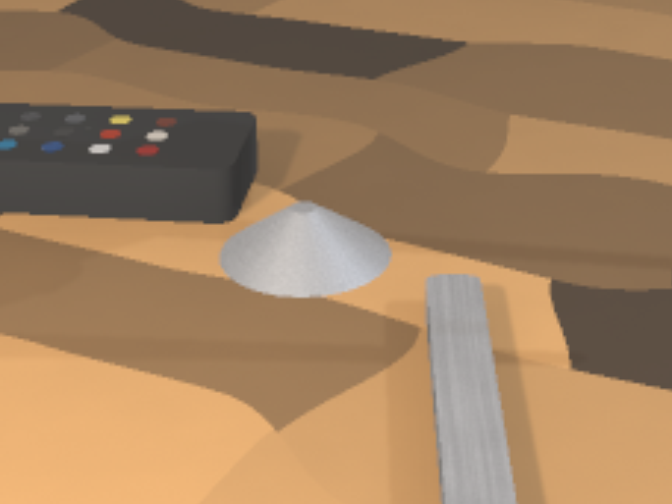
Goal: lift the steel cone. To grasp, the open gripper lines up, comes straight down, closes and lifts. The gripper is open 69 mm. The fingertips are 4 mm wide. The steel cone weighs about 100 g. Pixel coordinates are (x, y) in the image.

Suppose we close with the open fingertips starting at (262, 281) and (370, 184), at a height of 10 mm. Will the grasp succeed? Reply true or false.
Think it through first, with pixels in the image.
Way in: clear.
The fingers overlap it by 5 mm from their tips.
They meet a corner or a slope.
That's too steep for friction to hold.
Answer: false
